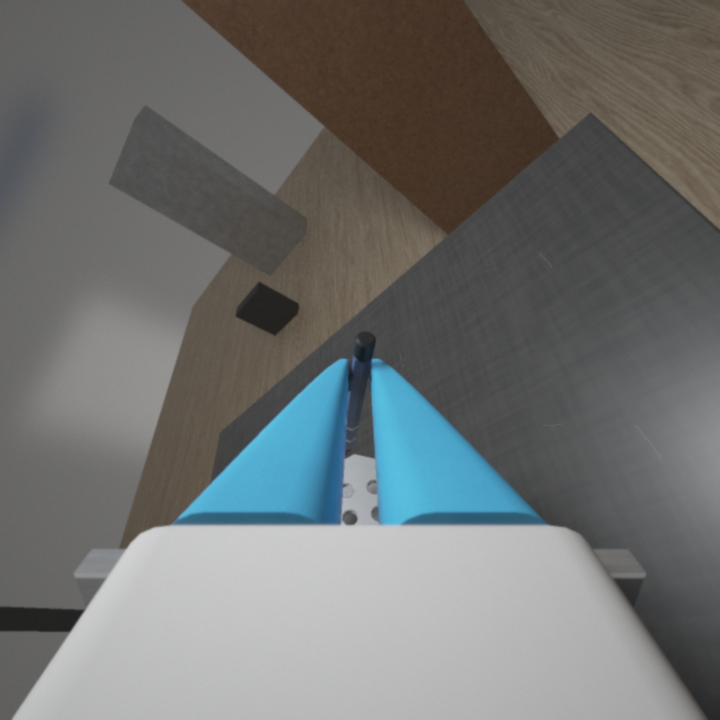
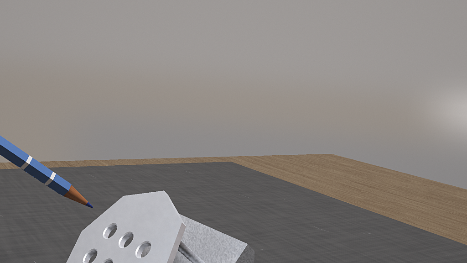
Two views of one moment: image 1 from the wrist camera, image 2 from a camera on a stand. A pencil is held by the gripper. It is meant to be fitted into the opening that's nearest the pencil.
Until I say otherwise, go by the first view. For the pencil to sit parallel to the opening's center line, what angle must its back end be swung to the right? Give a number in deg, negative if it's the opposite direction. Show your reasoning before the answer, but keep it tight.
Leading end at (345, 455)
50 mm back along its center line: (352, 415)
If it were straight, that would be at (343, 403)
The difference has a component of 8.9 px to the right
At about 1.98 px/mm, that's 8.9 / 1.98 = 4.5 mm
Its back end leans asin(4.5 / 50) = 5° that way, so its leading end points to the left
Final answer: -5

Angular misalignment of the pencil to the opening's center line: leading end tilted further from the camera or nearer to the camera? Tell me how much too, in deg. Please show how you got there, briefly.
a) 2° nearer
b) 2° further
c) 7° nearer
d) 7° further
If it were straight, the pencil would be seen about 31° from end-on
It's seen about 24° from end-on
Its back end leans 31 - 24 = 7° nearer to the camera, so its leading end points further from the camera
Final answer: d

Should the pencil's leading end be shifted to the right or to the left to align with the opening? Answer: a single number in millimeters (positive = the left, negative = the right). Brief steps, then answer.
Leading end at (345, 455), opening at (346, 490)
Gap along the axis ≈ 42.8 mm
Pushed straight in, it lands at (347, 489)
Its miss has a component of 0.5 px to the right
Scale that way ≈ 1.48 px/mm
Offset = 0.5 / 1.48 = 0.3 mm
Final answer: 0.3
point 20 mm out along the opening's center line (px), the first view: (346, 475)
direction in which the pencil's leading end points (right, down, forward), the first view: [-0.10, 0.60, 0.79]
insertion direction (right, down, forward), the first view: [0.00, 0.70, 0.71]
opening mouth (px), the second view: (143, 249)
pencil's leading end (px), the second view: (92, 207)
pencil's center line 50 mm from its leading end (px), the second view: (10, 151)
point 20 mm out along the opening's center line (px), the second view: (120, 230)
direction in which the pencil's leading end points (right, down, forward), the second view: [0.64, 0.59, 0.49]
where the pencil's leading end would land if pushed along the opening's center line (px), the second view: (143, 250)

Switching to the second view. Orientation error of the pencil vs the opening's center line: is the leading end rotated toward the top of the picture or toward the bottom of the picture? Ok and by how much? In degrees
up, 5°
